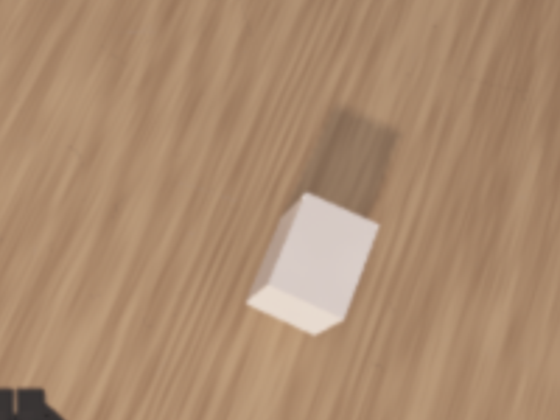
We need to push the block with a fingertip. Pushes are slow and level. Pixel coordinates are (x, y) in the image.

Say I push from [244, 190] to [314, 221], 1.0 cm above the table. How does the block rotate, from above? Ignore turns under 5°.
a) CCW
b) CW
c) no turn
b
